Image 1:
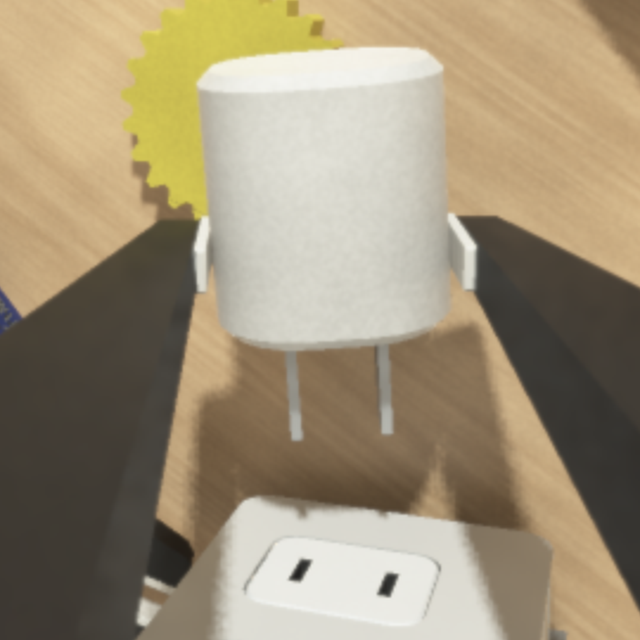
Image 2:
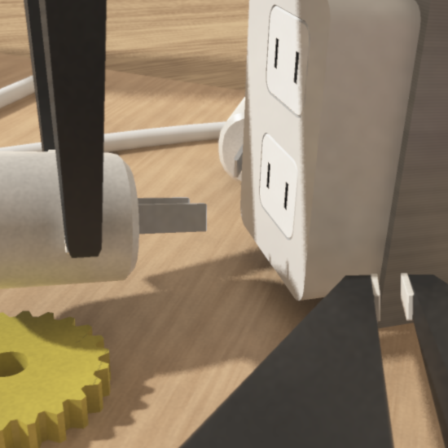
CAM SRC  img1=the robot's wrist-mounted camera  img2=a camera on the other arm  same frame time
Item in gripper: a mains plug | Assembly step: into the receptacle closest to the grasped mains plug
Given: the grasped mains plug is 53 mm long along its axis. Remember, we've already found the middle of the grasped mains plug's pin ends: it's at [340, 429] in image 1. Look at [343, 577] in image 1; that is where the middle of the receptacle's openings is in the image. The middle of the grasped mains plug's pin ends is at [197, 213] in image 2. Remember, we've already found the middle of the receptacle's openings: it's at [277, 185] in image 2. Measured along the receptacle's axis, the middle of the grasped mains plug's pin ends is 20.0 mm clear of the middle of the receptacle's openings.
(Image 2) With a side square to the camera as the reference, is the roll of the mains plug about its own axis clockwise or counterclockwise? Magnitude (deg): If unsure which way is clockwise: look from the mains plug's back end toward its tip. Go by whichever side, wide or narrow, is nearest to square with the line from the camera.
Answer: Clockwise, 8°

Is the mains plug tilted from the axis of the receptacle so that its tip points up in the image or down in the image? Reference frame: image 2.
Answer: Down

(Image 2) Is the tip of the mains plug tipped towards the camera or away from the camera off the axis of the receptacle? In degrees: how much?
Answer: Away, 5°

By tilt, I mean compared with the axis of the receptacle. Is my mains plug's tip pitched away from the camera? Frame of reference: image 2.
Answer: Yes.

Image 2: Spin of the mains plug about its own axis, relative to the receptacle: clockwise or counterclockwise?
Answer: Counterclockwise

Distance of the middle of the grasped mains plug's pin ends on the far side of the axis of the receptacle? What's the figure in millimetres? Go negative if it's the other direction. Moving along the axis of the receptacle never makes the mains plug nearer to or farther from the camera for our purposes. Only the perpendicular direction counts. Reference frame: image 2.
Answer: 0.3
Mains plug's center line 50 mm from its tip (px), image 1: [319, 80]
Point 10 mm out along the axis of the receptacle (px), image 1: [345, 511]
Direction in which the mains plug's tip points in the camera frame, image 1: [0.08, 0.97, 0.25]
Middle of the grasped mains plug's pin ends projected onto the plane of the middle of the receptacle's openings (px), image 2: [278, 207]
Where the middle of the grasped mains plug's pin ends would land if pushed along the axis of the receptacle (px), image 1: [338, 558]

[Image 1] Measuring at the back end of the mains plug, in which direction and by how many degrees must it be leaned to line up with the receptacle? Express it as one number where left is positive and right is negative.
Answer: -4°

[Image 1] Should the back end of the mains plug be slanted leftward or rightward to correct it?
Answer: It should be slanted rightward.
